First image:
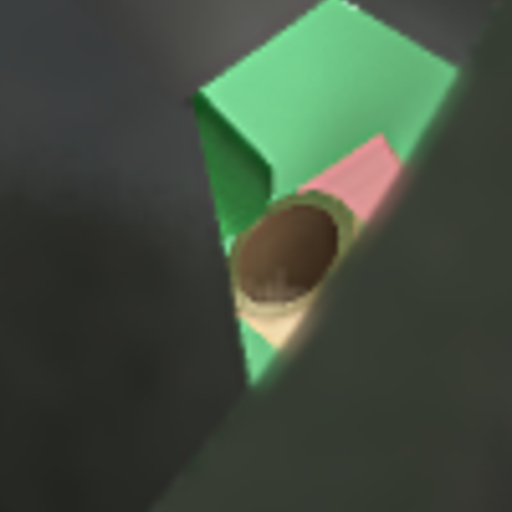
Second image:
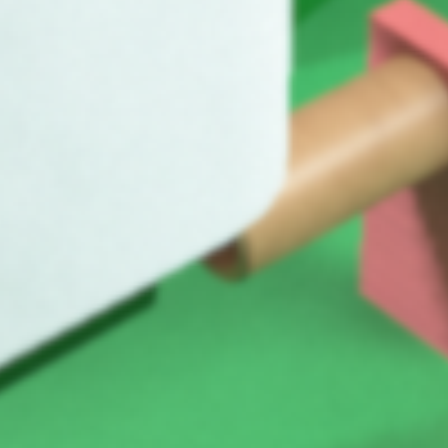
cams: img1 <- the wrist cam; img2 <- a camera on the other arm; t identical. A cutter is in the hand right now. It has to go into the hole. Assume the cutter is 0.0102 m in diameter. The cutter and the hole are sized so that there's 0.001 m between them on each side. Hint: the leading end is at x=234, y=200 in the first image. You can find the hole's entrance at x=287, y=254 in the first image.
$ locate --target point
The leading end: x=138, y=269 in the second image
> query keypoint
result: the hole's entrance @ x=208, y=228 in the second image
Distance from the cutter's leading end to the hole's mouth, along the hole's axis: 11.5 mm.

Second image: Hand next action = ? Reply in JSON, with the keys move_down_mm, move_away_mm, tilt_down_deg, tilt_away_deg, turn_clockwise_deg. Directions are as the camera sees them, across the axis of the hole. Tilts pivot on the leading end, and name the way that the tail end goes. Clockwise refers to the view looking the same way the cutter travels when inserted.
{"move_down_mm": -0.3, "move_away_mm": -0.4, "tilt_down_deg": 0, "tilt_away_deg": 0, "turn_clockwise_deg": 0}
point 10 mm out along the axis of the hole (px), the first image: x=242, y=211
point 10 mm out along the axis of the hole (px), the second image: x=147, y=261
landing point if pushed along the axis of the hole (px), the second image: x=208, y=230
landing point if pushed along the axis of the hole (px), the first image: x=286, y=251
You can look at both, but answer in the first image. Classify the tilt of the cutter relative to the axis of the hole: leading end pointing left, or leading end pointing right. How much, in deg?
0°
